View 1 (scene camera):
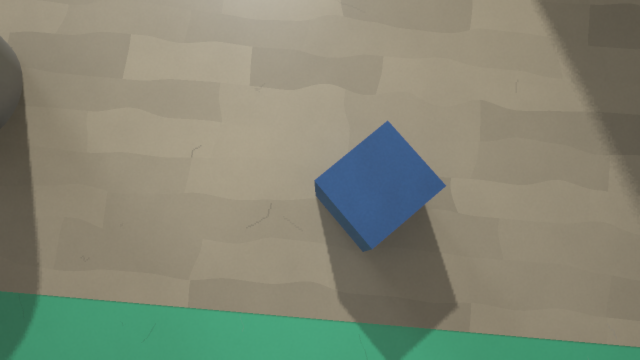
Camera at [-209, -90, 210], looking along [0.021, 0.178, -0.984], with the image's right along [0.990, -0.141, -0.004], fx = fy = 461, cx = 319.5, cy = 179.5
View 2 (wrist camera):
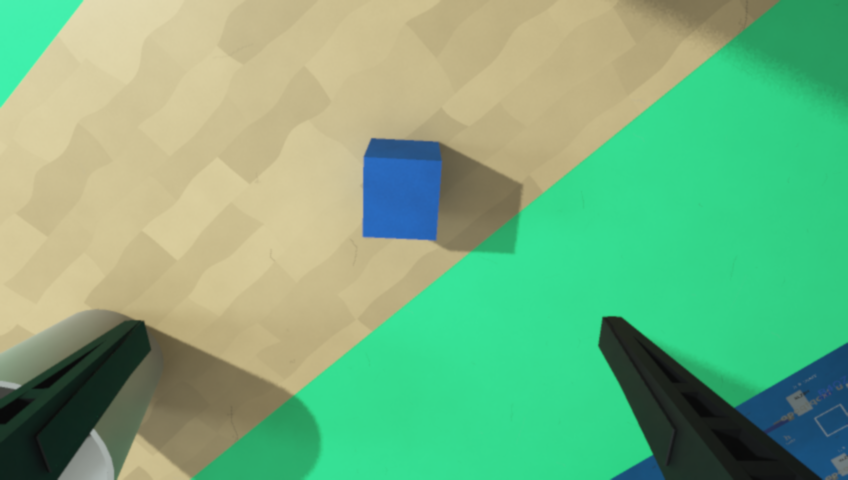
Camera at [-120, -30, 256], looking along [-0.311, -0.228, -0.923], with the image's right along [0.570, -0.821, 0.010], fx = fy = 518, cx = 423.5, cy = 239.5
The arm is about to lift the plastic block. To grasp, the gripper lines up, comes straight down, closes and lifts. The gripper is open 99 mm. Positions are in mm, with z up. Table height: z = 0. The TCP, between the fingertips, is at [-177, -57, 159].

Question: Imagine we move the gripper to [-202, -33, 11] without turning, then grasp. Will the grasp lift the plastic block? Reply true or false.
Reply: false

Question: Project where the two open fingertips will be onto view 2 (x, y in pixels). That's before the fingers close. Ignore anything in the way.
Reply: [226, 177] and [429, 176]

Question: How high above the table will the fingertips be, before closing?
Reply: 11 mm
